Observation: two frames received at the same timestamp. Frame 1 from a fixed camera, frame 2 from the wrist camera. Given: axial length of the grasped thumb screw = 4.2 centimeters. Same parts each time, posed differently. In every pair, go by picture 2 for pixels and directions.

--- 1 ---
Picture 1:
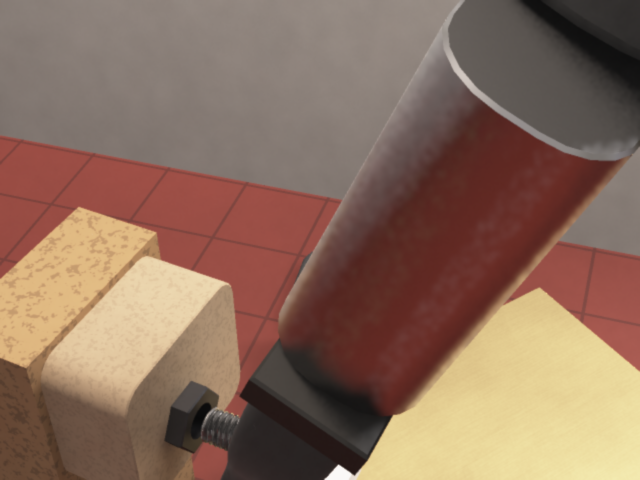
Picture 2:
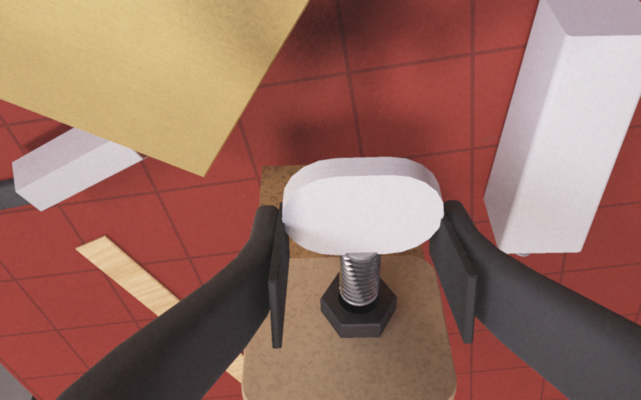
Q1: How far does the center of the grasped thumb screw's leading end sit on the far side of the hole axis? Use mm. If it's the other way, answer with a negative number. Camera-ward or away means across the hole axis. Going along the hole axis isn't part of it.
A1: 0.0
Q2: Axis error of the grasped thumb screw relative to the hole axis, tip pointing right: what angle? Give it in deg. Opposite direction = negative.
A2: 0
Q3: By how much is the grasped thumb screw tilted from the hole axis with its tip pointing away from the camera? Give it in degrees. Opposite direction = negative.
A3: 0
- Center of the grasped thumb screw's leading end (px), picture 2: (359, 290)

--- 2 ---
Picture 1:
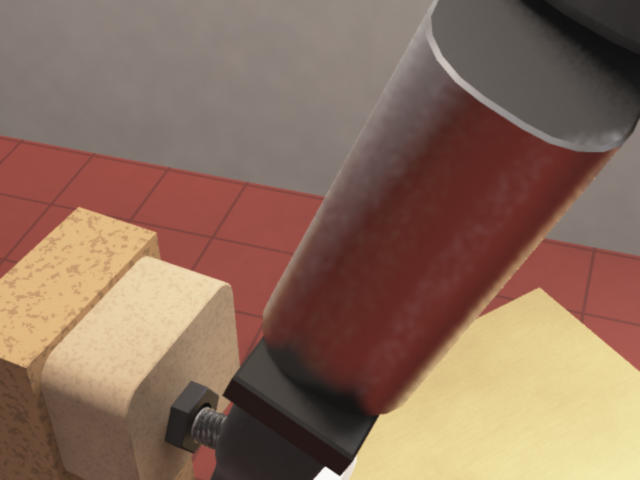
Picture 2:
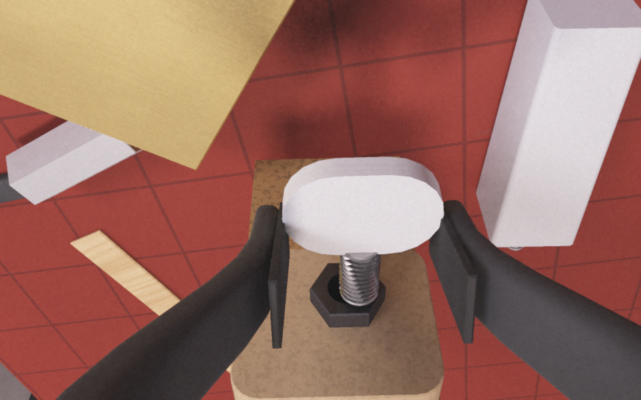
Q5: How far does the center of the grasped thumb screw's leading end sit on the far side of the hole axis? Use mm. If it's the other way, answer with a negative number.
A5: -2.3
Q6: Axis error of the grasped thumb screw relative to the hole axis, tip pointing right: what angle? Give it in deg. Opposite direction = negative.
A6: 0
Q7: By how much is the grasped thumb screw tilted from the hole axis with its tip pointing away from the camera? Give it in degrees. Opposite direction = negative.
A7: 0
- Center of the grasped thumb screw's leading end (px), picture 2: (359, 290)
